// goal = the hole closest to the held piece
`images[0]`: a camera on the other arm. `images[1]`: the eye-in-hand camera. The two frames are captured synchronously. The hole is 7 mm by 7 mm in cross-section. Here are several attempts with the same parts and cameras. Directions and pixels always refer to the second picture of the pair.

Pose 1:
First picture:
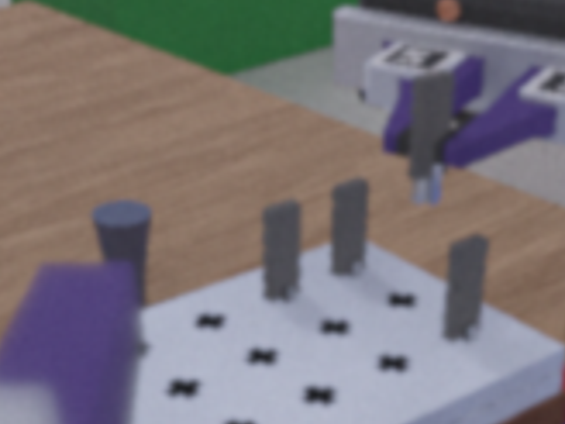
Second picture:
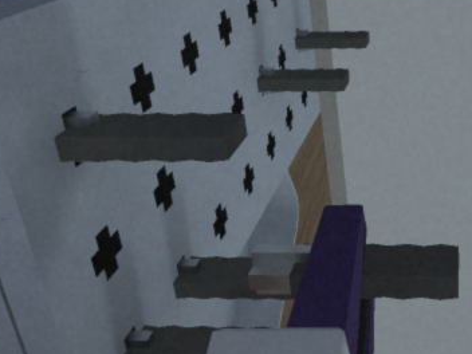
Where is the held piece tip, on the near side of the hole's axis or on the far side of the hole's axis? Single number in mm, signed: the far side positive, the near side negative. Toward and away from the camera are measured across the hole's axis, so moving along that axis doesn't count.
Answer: -4
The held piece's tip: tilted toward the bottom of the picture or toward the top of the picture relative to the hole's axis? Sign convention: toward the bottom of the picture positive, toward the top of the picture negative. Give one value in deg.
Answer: 0
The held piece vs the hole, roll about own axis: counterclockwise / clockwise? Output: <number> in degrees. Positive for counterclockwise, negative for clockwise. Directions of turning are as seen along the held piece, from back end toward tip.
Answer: -4
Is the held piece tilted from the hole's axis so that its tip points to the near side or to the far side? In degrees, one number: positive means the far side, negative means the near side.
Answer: 0
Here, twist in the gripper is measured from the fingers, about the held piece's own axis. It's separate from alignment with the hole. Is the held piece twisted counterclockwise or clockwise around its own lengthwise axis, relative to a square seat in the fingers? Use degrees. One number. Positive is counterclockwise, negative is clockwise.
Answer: -25

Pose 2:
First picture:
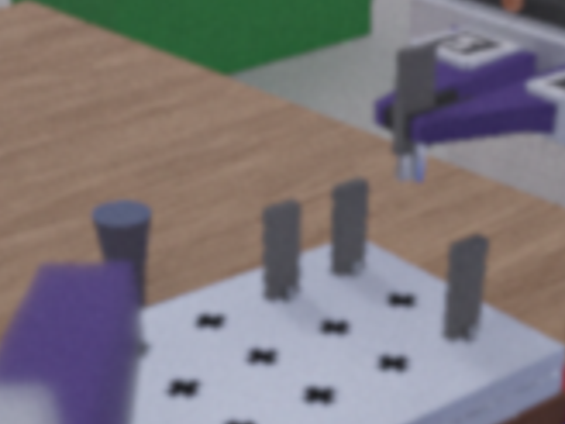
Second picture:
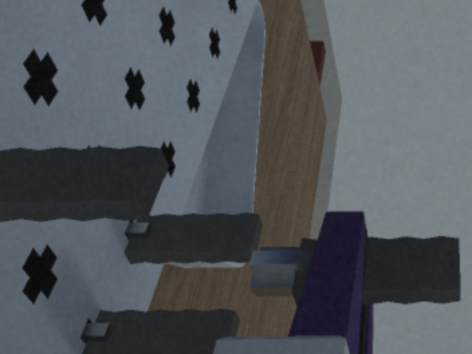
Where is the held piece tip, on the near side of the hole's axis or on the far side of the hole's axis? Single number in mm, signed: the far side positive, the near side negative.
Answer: 0
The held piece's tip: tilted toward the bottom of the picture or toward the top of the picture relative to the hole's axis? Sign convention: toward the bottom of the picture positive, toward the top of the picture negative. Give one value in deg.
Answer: 0
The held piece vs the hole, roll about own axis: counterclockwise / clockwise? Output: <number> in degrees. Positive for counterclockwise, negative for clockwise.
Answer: 0
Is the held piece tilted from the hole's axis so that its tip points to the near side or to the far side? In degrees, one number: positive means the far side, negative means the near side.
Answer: 0
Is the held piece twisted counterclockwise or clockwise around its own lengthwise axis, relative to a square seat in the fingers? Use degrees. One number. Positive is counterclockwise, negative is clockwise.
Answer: 0

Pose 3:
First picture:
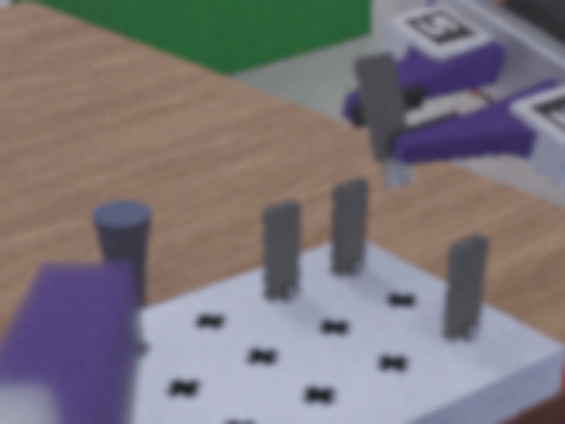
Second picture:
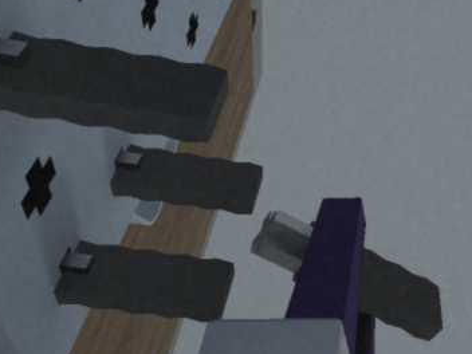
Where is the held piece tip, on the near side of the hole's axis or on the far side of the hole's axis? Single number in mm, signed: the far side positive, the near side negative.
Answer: 2
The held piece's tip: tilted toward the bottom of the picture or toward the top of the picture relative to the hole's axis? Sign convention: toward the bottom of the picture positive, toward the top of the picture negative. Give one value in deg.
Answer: -17
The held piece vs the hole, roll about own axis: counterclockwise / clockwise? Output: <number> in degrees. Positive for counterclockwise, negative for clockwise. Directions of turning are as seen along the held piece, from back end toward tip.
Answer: -13
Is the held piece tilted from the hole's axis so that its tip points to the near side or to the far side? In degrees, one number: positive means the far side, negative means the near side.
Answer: -20
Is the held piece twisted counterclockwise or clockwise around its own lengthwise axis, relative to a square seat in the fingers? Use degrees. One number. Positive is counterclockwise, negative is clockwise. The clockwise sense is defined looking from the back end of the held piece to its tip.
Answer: -15

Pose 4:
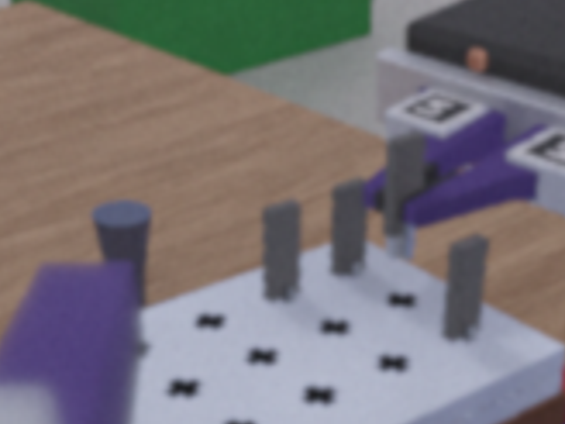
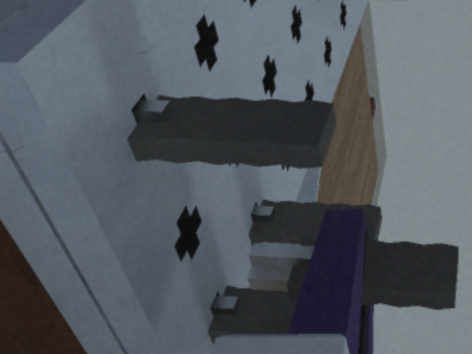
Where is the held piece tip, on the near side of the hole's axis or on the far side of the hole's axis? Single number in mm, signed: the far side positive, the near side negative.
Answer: 1
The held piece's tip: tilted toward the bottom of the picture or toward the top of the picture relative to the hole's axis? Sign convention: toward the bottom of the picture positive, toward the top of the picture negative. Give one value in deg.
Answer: 0
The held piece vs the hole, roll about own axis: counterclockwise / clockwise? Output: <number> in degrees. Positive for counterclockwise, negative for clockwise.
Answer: -1
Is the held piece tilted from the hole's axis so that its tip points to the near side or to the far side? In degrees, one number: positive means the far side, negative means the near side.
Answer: 0
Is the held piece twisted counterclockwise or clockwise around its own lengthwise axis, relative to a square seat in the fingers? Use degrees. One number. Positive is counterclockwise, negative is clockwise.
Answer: -6

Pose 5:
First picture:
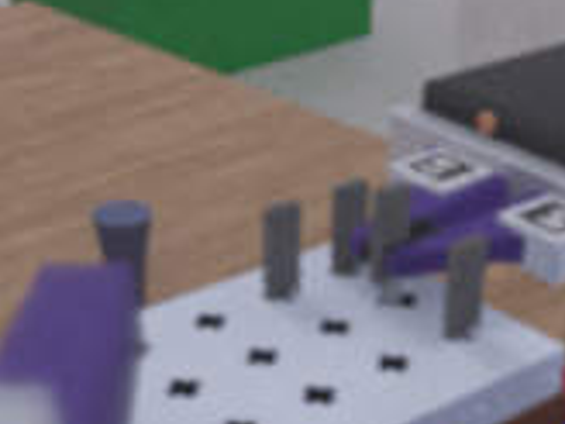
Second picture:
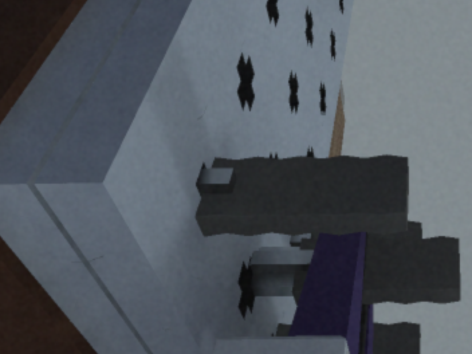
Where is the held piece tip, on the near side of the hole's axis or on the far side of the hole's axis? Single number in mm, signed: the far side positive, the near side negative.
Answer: 3
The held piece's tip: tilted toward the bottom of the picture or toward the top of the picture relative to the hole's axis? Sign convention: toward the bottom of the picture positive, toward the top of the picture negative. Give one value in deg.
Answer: 0
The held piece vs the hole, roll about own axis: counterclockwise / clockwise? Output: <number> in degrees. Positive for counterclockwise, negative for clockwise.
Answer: 0
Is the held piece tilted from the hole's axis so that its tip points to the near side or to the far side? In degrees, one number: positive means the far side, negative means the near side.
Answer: 0
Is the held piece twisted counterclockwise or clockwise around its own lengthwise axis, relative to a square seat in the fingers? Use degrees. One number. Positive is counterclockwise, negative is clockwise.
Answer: 0

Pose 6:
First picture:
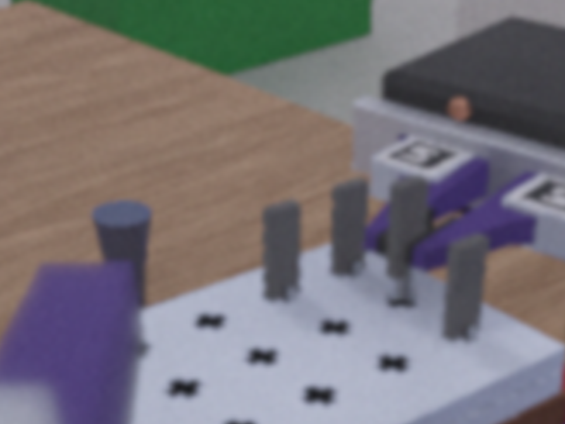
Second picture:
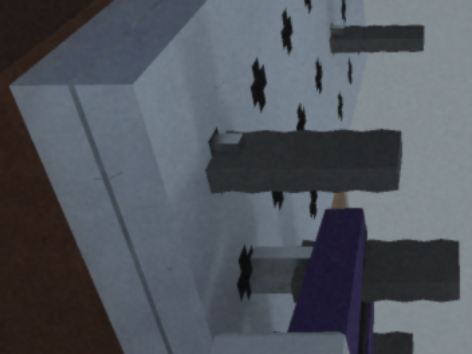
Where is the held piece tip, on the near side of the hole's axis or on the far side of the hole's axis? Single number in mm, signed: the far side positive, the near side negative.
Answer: 0
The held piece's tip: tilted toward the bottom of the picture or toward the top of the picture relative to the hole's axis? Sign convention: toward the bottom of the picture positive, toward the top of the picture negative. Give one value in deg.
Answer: 0
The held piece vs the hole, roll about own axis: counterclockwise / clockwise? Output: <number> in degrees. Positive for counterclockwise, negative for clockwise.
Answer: 0
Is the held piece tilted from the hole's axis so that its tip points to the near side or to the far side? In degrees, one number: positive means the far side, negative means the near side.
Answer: 0
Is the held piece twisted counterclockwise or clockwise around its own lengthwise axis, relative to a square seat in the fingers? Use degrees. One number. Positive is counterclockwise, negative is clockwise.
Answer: -12
